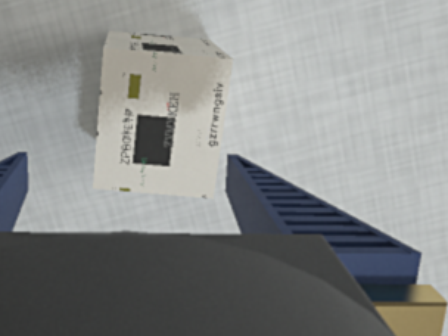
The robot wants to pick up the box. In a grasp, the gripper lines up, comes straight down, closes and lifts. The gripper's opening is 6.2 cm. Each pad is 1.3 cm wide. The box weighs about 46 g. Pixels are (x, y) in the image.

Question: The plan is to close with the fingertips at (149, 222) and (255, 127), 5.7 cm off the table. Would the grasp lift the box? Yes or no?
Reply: No
